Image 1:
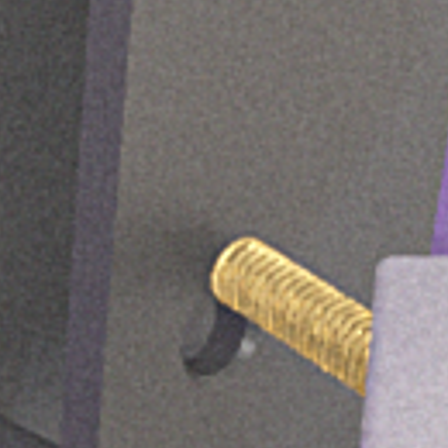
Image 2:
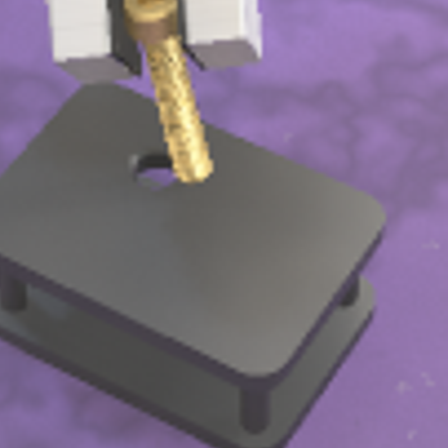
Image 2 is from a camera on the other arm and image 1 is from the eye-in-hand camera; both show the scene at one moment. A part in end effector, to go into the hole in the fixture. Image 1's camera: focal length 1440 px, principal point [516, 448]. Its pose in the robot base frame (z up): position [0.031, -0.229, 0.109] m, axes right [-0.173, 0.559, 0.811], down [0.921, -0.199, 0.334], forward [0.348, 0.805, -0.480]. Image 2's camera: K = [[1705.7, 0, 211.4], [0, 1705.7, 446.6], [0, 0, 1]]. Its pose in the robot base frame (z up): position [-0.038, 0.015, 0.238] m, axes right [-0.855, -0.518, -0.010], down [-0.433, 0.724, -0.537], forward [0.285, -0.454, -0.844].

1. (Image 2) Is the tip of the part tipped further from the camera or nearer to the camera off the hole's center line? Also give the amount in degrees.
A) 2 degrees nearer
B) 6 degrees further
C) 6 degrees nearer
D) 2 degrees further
C

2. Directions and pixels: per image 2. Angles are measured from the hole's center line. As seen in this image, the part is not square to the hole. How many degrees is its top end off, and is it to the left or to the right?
9 degrees, to the left

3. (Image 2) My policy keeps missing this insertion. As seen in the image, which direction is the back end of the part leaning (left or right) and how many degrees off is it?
Left, 9 degrees

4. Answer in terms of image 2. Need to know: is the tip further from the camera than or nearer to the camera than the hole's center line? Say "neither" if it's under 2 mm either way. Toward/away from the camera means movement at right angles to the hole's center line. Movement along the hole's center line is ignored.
nearer

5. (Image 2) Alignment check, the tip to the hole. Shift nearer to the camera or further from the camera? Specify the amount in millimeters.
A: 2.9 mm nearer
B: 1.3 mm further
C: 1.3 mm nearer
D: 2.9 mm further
D

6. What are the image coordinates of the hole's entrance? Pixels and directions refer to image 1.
[221, 336]

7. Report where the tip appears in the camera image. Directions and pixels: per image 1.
[237, 268]

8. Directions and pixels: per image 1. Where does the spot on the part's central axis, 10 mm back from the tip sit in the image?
[322, 324]

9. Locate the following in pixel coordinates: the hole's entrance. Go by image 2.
[156, 166]

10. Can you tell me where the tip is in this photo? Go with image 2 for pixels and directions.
[193, 171]

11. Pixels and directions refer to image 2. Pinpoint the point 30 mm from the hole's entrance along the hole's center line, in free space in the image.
[149, 31]

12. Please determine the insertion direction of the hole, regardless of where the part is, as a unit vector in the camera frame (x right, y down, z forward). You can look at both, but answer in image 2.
[0.01, 0.54, 0.84]

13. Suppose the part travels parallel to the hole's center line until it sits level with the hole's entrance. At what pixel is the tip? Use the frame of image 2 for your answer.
[193, 178]

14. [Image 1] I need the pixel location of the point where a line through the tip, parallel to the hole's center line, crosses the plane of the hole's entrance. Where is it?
[221, 262]

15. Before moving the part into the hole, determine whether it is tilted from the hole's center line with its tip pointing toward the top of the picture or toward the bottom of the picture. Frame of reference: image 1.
up

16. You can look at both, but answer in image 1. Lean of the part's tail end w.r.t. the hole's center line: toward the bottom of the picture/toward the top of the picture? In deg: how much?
10 degrees down
